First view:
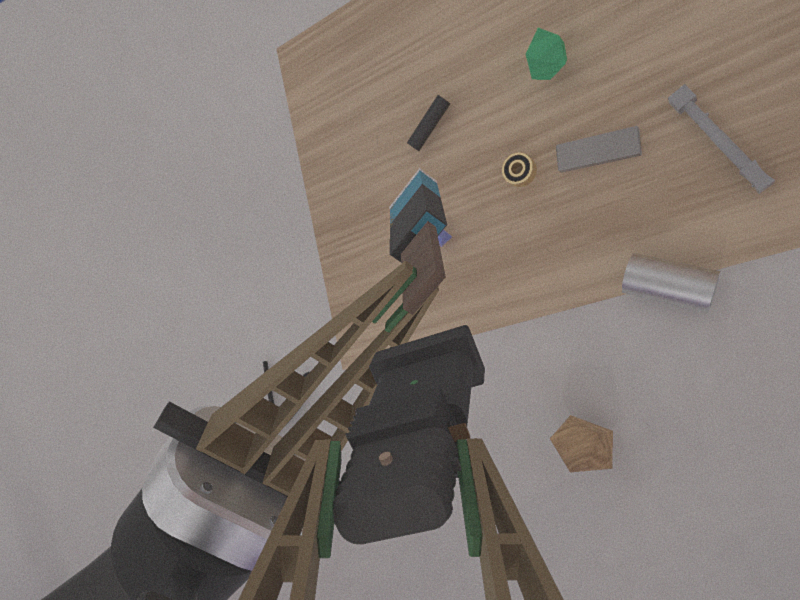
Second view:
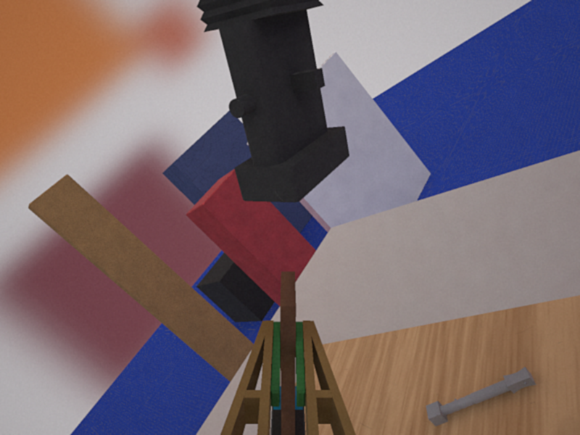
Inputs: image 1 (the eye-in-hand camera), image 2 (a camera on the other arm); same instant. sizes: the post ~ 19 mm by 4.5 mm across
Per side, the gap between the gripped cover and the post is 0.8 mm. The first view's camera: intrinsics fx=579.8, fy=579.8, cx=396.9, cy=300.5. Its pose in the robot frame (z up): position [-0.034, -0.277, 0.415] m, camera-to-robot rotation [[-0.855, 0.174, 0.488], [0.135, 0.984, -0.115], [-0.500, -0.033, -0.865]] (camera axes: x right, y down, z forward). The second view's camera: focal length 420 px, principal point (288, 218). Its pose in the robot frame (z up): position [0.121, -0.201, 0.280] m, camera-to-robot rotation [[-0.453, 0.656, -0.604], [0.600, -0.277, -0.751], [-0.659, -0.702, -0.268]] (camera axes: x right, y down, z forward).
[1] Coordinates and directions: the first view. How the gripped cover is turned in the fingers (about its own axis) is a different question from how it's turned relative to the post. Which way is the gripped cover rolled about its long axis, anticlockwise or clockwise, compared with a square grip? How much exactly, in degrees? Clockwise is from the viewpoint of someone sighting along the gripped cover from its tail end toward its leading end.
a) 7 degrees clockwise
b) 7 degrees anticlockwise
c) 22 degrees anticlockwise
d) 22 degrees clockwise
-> c
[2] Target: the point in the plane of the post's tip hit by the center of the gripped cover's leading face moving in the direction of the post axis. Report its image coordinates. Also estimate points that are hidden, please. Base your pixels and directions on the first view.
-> (423, 306)
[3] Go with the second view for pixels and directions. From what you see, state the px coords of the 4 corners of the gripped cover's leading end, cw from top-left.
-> (241, 201), (300, 157), (351, 155), (298, 203)
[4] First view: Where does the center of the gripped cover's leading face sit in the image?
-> (429, 361)
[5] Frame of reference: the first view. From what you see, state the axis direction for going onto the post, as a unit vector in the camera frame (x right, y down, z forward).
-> [-0.01, -0.46, 0.89]
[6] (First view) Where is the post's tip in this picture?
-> (424, 293)
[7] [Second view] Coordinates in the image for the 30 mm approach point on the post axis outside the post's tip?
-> (288, 194)
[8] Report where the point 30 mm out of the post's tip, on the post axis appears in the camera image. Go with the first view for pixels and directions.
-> (428, 336)
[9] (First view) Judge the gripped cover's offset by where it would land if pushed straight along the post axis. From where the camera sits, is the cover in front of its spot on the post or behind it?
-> behind
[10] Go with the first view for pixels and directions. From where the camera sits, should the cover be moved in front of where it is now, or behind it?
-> in front
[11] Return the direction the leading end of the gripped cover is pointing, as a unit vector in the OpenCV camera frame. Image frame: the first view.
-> [0.17, -0.35, 0.92]
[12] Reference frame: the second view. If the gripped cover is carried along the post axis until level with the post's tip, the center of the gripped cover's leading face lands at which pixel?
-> (298, 295)
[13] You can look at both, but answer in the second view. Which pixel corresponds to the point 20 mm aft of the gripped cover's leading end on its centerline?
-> (283, 99)
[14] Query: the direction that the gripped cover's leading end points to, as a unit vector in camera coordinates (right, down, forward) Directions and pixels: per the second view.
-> [0.21, 0.89, 0.40]
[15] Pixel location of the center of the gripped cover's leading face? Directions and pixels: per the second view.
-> (299, 177)
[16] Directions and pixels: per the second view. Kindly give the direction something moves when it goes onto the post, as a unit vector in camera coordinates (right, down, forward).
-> [0.00, 0.92, 0.40]
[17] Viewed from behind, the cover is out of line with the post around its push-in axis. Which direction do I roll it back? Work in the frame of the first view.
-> Counterclockwise
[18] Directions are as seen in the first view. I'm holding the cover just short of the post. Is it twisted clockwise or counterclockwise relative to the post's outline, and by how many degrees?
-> Clockwise, 30 degrees.
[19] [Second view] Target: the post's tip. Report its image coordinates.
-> (288, 287)
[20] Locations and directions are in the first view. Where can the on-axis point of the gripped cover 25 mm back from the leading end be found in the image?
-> (418, 403)
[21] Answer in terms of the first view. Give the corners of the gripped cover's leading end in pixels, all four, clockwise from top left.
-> (373, 352), (467, 323), (486, 370), (393, 396)
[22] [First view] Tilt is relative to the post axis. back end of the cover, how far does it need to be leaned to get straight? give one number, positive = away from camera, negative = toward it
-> +8°
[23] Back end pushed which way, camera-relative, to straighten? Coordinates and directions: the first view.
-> Away from the camera.
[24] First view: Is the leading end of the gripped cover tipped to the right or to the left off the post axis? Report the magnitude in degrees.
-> 9 degrees right
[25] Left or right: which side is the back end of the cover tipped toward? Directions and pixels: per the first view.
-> Left
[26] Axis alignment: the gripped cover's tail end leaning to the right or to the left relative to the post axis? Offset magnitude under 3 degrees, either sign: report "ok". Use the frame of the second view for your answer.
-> Left
